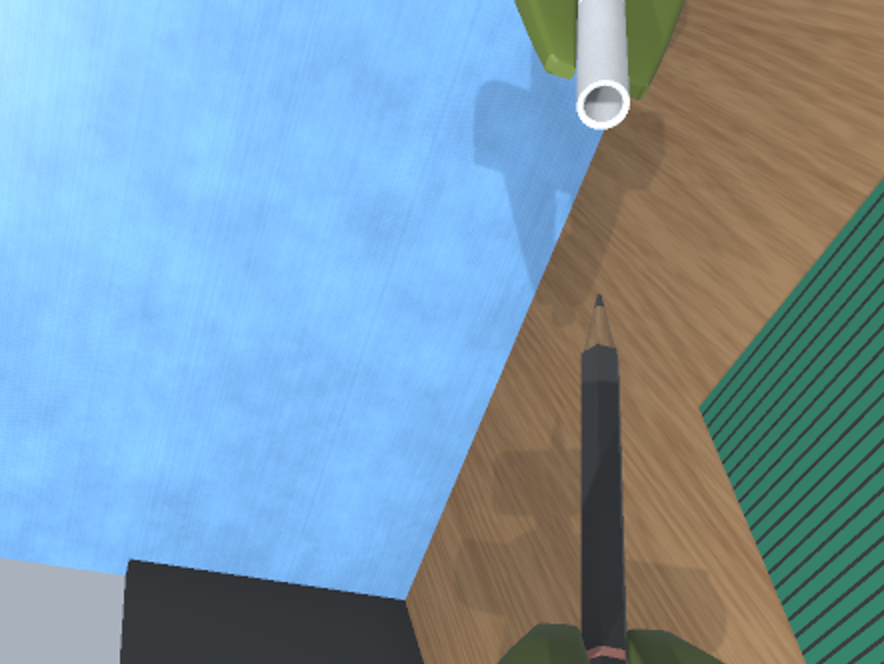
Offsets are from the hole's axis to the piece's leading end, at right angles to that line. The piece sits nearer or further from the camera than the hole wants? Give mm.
Nearer, 3.7 mm.
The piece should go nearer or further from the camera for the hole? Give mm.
Further, 3.7 mm.
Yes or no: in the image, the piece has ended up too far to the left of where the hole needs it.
Yes
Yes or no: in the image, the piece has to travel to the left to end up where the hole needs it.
No
